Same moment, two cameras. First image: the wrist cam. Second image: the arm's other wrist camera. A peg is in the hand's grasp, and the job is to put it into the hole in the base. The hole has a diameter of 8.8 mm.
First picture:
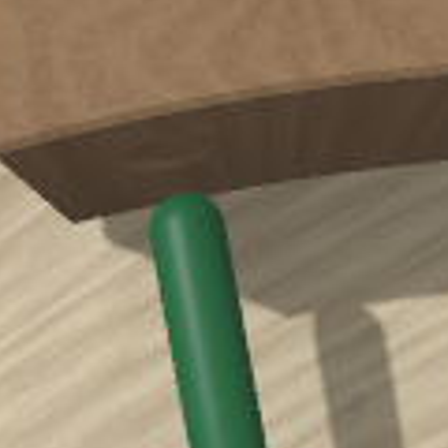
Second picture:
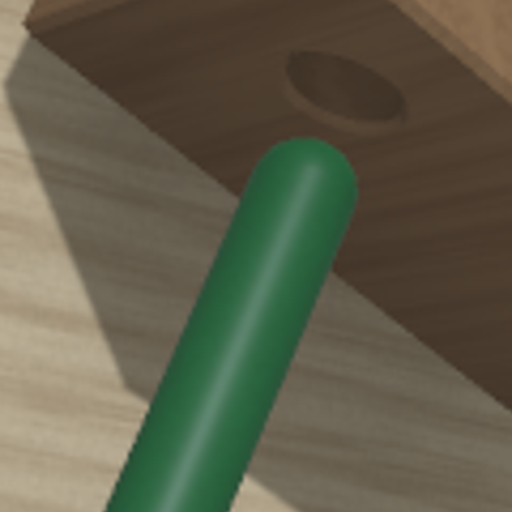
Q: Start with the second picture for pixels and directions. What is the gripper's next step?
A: It's lined up and straight, so guide it straight in.
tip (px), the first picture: [180, 194]
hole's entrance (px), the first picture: [170, 153]
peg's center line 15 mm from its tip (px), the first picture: [207, 337]
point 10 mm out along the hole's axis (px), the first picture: [186, 246]
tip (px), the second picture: [321, 148]
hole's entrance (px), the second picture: [340, 94]
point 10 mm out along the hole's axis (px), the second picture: [291, 208]
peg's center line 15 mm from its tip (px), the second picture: [245, 326]
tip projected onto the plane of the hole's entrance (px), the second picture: [343, 96]
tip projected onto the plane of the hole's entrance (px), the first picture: [173, 153]
